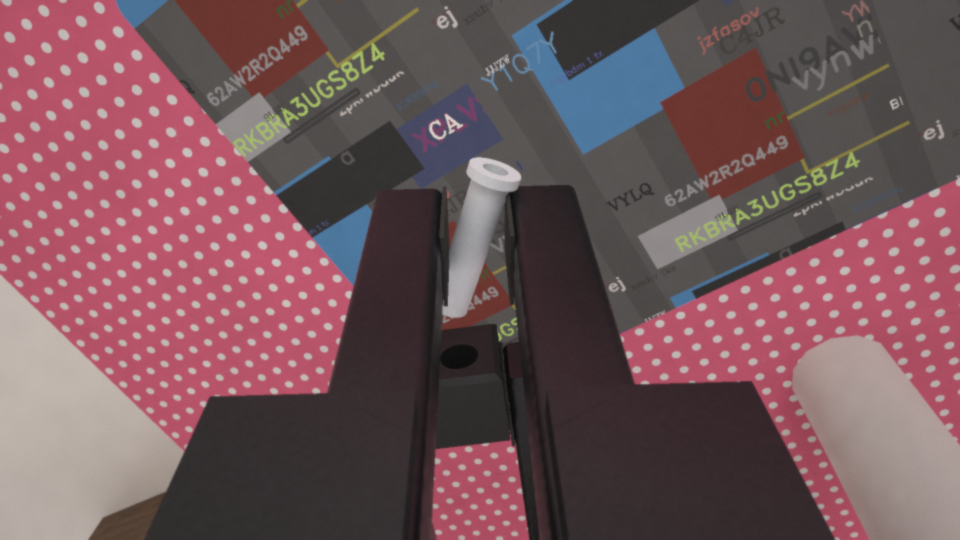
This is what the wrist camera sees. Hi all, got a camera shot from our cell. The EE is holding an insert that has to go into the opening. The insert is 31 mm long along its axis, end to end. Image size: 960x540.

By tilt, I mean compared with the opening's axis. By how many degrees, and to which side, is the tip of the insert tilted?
25° to the left
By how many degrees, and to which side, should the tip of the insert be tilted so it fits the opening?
25° to the right
